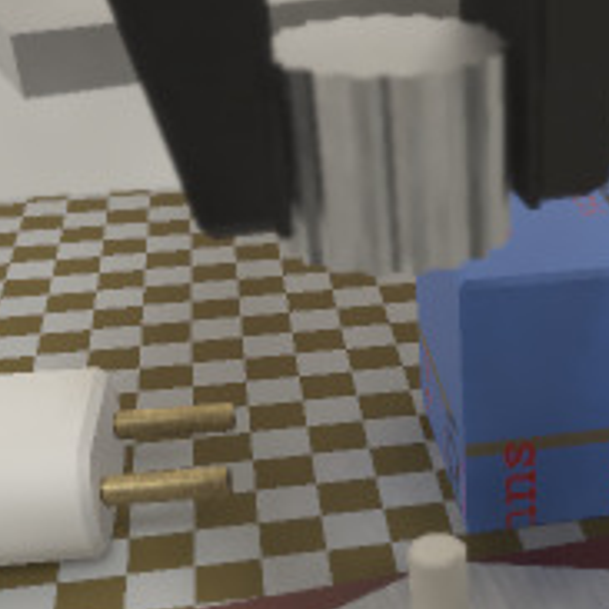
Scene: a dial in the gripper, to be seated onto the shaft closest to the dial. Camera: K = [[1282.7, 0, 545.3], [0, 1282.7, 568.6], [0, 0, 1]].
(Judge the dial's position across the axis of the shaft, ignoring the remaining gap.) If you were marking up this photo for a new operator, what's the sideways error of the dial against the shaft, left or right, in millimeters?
Left, 1.9 mm

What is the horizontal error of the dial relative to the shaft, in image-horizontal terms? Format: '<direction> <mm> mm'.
left 1.9 mm
